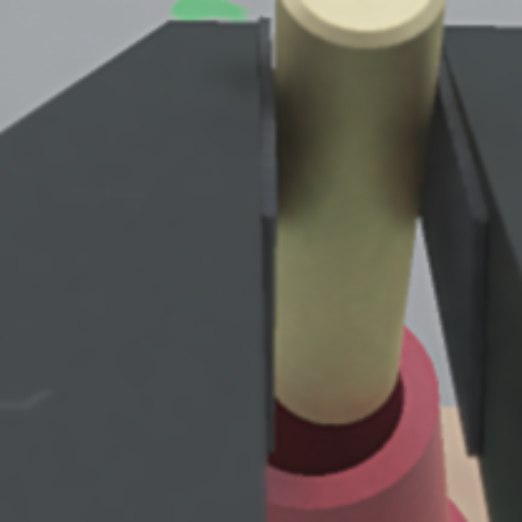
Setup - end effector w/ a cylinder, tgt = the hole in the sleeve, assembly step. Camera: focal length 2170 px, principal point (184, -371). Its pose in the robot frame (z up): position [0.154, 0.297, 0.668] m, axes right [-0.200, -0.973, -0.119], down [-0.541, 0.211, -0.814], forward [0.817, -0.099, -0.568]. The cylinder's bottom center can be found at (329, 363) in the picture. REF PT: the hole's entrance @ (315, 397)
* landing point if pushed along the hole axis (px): (332, 384)
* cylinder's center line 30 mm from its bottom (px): (353, 80)

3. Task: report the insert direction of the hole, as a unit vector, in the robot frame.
[0.00, 0.00, -1.00]

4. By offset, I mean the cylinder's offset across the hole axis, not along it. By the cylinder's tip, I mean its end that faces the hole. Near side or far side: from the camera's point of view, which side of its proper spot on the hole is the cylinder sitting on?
Far side

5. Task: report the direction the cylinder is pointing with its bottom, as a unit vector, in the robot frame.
[0.19, 0.07, -0.98]

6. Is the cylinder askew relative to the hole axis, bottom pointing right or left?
left

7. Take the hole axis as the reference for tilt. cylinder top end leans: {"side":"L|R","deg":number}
{"side":"R","deg":6}
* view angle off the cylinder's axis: 27°

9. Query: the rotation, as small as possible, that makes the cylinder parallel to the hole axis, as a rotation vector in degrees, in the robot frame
[-4, 11, 0]

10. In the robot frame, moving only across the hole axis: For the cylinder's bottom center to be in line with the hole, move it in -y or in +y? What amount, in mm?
+y, 1.2 mm

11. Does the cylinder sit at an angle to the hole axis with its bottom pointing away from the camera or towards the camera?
away
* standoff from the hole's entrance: 2.1 mm
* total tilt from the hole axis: 12°
